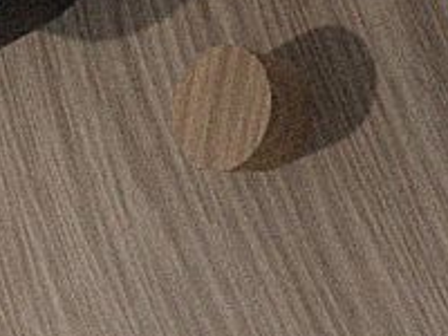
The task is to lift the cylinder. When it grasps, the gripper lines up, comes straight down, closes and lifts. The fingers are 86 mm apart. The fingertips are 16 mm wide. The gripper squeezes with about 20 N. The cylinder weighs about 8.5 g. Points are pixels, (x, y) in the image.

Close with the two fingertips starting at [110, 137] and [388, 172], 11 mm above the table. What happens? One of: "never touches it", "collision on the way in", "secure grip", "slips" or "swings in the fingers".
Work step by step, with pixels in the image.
Way in: clear.
The fingers overlap it by 10 mm from their tips.
Width at the pads: 28 mm
Once gripped, the pads press on it about 10° from head-on.
Weight: about 8.5 g
Center of mass: [243, 111], 9 mm horizontally from the middle of where it's gripped
The pads can hold that.
Answer: secure grip
